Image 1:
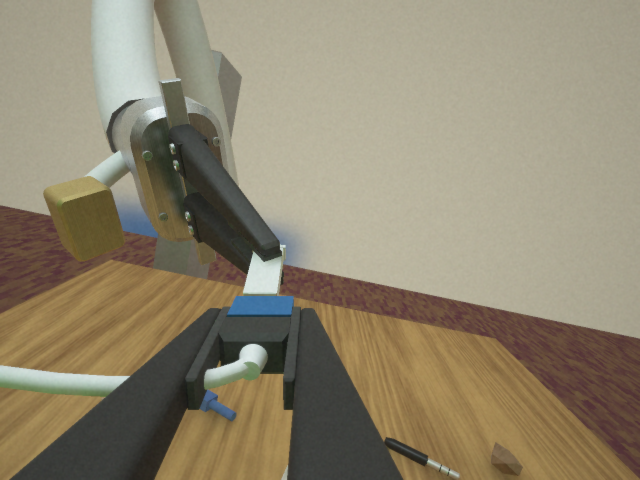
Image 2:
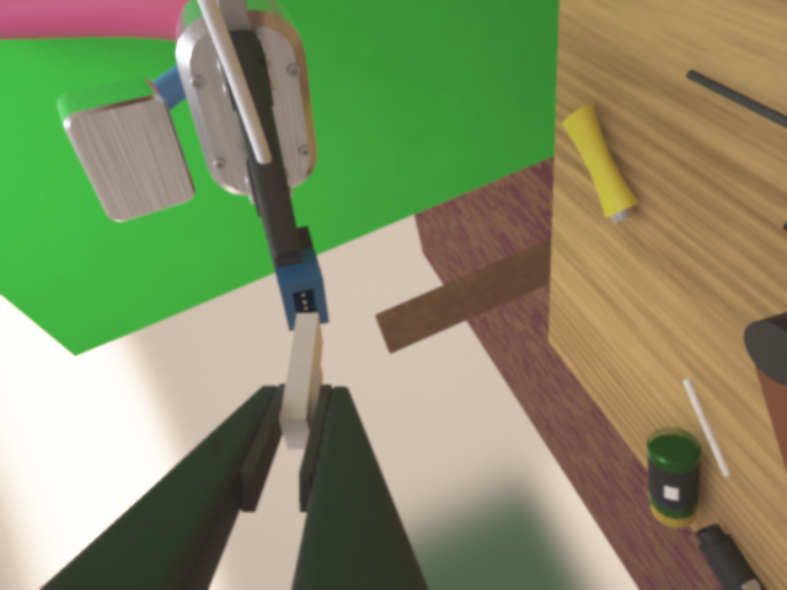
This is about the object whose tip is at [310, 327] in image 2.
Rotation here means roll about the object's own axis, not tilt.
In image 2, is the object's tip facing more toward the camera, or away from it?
Away
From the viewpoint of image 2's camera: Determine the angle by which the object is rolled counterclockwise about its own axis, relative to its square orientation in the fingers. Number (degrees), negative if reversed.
3
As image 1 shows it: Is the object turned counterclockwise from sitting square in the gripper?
No
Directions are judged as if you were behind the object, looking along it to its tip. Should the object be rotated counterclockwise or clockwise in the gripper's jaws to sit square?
Clockwise
